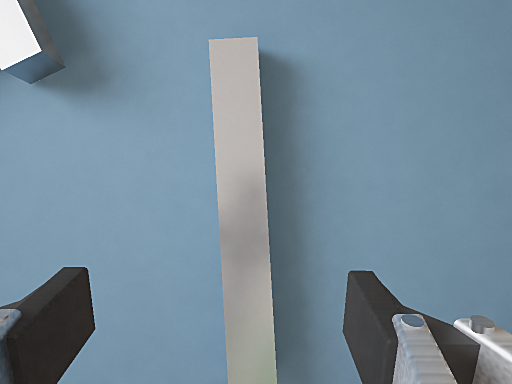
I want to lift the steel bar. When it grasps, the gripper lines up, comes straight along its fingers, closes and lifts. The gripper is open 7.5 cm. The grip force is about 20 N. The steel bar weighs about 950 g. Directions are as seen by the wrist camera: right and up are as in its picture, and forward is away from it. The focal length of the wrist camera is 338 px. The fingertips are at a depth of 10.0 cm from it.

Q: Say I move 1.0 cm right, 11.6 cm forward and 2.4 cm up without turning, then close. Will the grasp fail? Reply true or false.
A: false

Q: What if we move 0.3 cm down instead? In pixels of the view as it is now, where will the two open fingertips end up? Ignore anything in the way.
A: [91, 307] and [343, 311]

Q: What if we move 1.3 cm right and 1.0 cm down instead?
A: [136, 334] and [388, 337]

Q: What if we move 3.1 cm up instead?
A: [92, 193] and [344, 197]
